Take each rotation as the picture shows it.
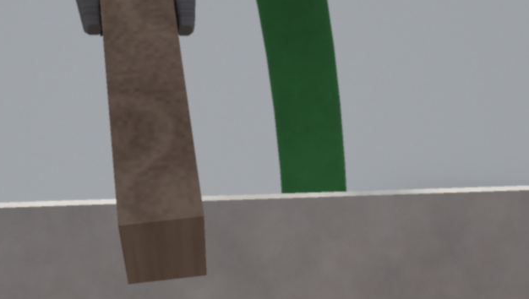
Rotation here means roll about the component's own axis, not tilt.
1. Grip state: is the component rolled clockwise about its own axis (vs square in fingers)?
no

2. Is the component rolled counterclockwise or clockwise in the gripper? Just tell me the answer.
counterclockwise
